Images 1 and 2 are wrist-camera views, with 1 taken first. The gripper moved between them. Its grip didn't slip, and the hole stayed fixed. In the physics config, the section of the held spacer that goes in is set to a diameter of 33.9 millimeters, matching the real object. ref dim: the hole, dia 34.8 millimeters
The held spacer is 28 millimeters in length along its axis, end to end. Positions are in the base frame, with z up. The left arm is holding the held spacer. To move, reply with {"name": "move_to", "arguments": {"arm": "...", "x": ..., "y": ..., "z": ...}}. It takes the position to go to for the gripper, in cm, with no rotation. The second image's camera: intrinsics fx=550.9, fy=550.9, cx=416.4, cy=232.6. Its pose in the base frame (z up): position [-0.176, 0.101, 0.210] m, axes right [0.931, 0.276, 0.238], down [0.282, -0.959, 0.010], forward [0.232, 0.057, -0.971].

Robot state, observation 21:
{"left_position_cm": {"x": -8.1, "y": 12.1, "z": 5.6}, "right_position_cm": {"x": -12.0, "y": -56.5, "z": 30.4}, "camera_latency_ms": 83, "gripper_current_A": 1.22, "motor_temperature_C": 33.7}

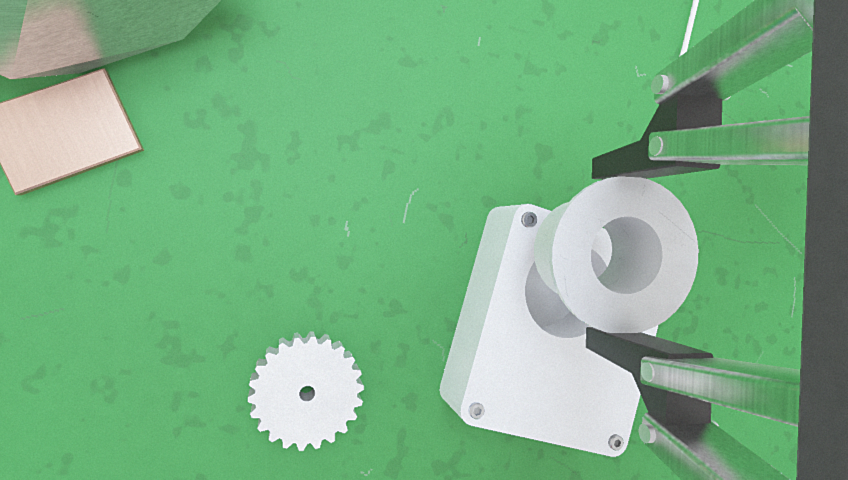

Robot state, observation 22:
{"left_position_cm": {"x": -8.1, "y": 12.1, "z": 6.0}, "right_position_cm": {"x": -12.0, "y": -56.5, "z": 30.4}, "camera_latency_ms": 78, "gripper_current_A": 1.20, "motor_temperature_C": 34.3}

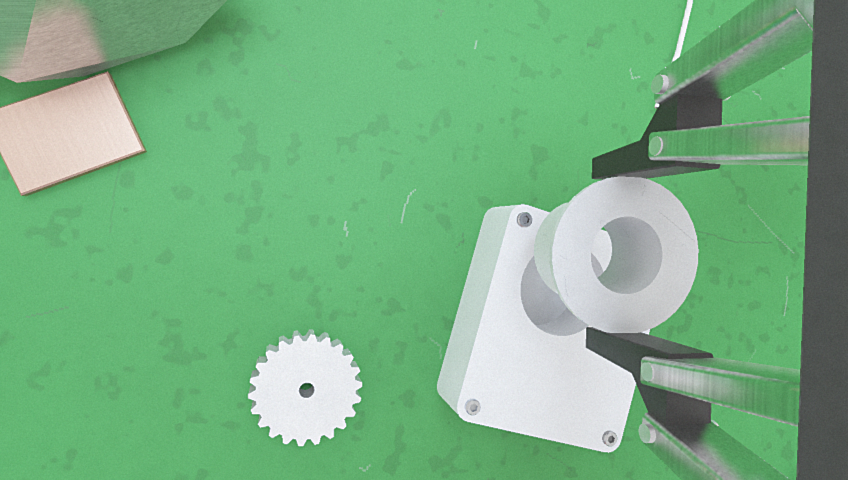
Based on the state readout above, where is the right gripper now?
{"x": -12.0, "y": -56.5, "z": 30.4}
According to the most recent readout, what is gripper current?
1.20 A
